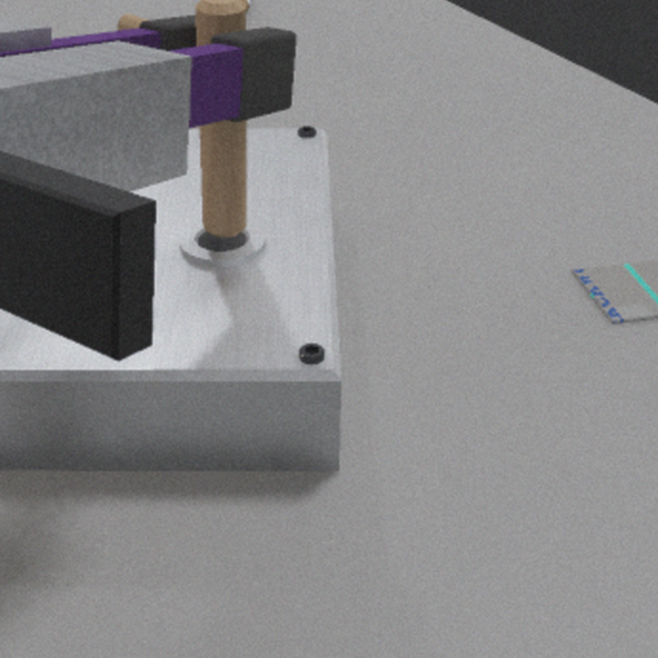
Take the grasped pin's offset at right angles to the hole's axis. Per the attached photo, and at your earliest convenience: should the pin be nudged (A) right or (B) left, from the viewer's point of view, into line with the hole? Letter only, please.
B
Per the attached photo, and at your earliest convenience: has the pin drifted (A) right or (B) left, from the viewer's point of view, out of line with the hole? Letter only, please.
A
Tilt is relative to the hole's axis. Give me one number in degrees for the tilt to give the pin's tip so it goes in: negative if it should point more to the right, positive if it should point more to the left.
-1.5°
